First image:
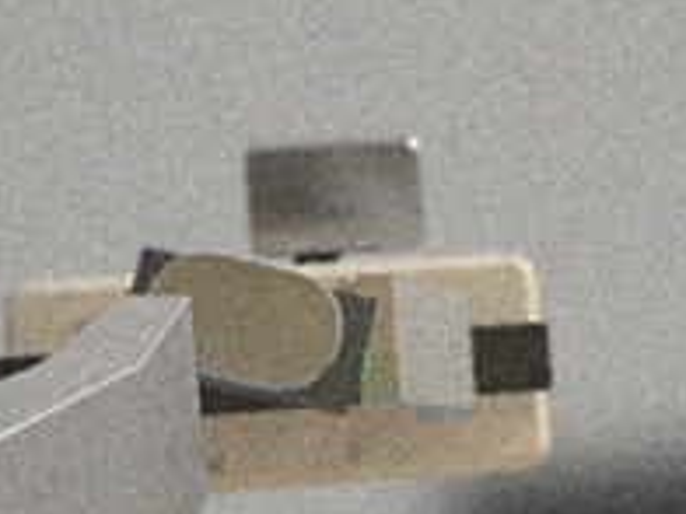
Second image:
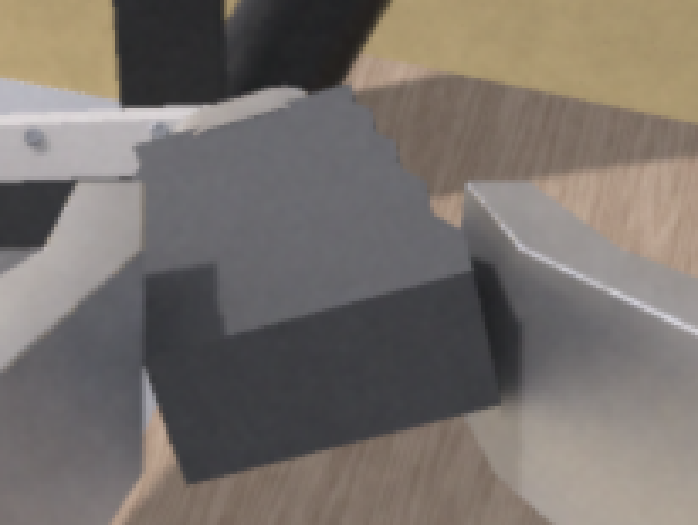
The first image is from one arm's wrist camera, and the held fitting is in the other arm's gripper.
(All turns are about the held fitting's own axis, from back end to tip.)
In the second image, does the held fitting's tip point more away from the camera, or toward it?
away

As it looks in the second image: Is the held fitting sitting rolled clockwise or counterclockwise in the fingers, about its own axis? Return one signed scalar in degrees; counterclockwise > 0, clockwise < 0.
+17

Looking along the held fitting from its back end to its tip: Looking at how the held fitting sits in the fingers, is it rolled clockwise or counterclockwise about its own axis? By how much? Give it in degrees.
counterclockwise, 17°

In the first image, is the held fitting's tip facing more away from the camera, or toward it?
toward
